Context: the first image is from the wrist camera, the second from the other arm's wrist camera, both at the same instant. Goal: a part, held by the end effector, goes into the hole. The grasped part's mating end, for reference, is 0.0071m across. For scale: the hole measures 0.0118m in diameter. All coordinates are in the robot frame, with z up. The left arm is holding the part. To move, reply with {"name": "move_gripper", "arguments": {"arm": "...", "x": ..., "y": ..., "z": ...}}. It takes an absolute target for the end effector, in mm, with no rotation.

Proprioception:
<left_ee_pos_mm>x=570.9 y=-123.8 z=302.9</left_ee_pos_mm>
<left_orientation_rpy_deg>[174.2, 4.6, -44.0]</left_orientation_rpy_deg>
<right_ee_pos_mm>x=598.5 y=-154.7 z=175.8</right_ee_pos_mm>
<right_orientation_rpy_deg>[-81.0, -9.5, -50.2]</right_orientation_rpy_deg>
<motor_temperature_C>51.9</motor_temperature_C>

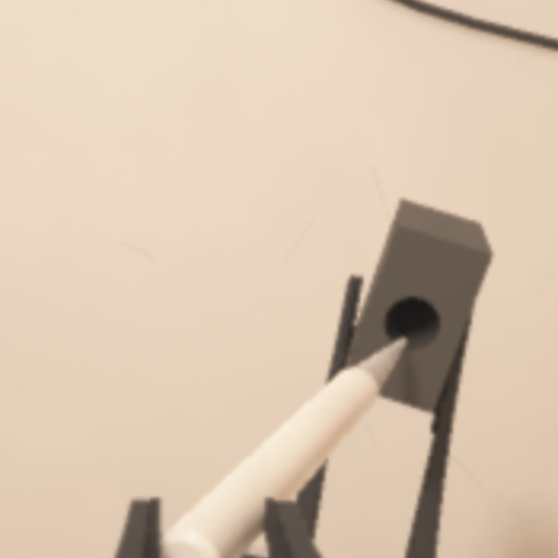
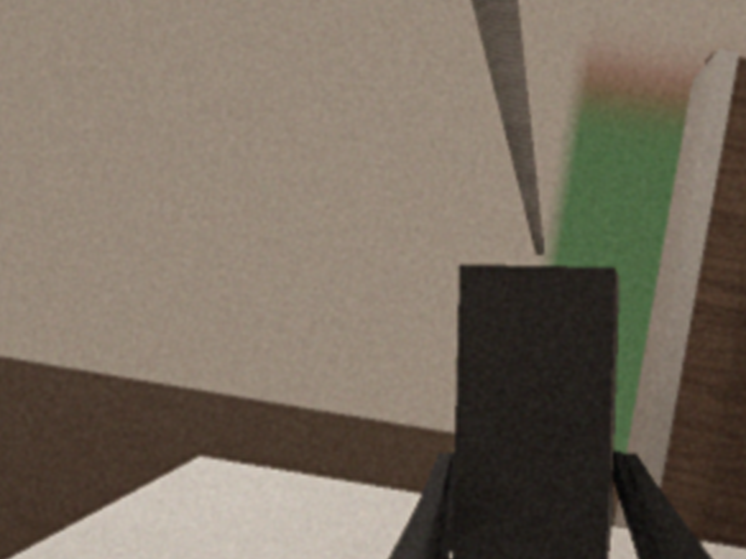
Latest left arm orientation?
[174.2, 4.6, -44.0]
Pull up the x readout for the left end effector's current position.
570.9 mm
